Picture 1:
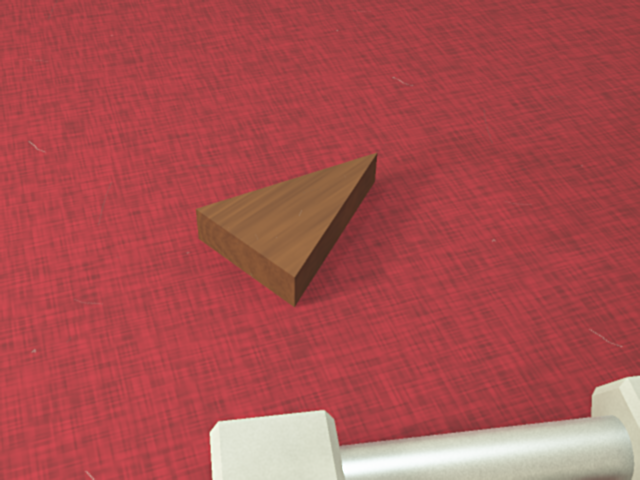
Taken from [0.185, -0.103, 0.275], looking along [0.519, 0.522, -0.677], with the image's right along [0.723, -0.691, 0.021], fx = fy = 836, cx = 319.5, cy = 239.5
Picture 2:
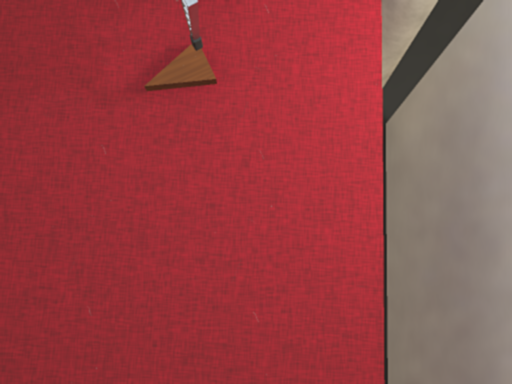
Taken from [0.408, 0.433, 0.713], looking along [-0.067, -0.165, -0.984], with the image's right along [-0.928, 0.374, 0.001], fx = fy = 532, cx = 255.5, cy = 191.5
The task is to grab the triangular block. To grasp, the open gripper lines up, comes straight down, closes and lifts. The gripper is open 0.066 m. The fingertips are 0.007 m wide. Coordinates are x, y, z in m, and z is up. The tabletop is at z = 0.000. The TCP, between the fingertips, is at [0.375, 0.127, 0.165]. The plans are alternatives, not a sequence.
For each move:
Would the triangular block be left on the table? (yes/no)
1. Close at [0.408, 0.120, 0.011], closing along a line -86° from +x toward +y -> no
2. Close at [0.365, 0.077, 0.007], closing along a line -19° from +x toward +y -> yes
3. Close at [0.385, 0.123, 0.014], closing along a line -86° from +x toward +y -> no
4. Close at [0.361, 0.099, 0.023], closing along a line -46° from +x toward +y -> yes
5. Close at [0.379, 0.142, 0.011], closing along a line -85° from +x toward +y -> yes
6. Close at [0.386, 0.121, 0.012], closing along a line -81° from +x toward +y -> no
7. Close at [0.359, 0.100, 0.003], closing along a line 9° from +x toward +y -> yes
